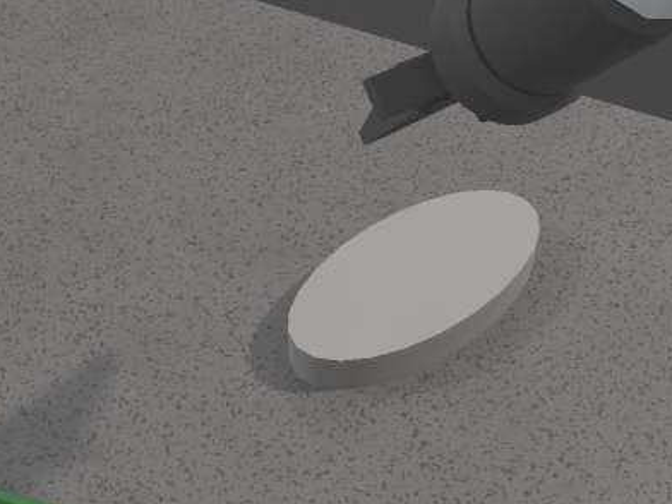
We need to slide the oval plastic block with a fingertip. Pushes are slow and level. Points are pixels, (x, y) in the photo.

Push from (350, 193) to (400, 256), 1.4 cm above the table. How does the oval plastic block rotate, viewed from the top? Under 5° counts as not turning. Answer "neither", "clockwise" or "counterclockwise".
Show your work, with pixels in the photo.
In the photo, it goes mostly down.
The center of mass is at (417, 284).
The push's line passes through the center of mass.
Pushing down, through the center of mass, slides it with almost no turn.
Answer: neither
